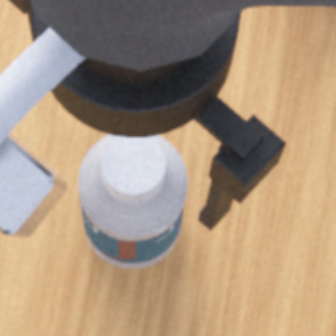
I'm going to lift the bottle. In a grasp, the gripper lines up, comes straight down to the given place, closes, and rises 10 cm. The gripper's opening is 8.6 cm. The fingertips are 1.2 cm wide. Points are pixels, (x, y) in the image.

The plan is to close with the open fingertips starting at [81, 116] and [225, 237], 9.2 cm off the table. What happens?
It's held firmly, and lifts cleanly.
